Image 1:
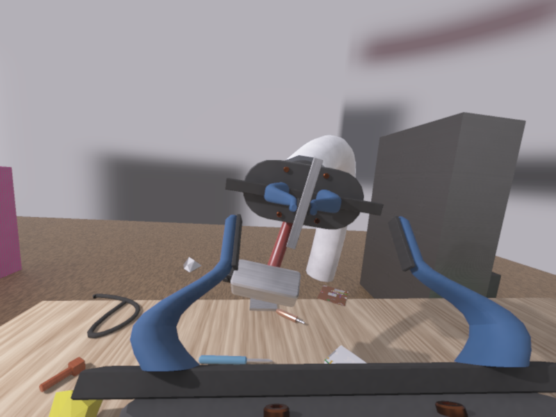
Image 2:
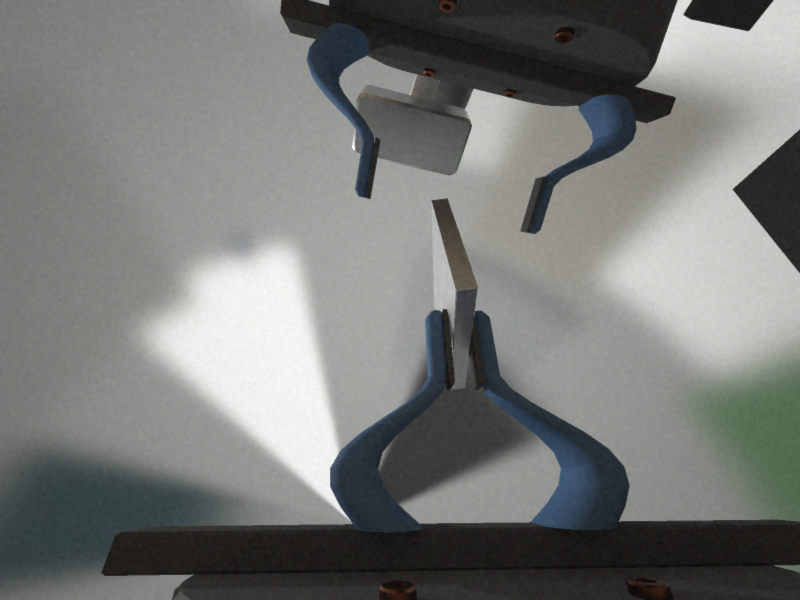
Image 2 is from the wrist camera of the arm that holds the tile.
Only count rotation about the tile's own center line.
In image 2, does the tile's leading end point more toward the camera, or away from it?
Away
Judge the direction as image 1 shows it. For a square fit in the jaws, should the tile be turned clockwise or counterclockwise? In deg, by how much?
7° counterclockwise
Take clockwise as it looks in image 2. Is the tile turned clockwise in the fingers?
No
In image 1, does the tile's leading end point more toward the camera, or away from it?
Toward
